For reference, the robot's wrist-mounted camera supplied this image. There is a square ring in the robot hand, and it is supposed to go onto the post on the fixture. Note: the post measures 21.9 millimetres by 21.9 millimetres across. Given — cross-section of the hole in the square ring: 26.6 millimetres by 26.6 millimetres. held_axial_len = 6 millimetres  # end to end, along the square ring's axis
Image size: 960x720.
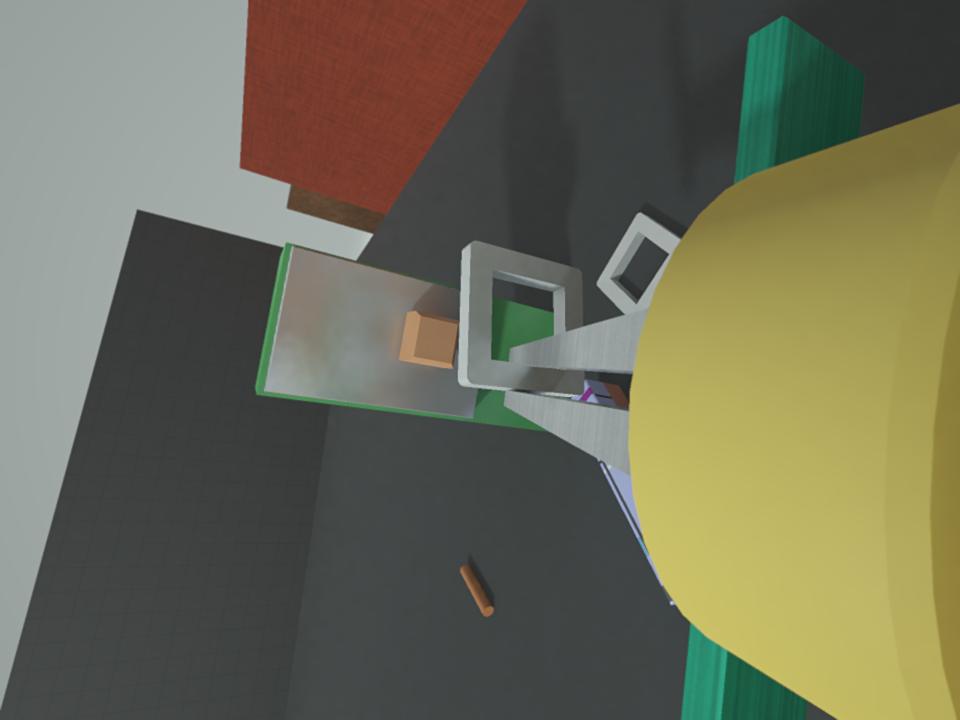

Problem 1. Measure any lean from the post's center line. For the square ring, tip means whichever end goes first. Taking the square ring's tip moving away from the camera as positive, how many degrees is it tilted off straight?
-5°

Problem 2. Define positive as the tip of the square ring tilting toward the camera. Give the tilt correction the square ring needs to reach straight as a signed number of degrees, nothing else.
-5

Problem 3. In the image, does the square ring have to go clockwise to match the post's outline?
Yes.

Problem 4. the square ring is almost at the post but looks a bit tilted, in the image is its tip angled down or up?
its tip is angled down.

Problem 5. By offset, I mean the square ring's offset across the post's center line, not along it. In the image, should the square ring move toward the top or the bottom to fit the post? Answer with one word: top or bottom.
bottom
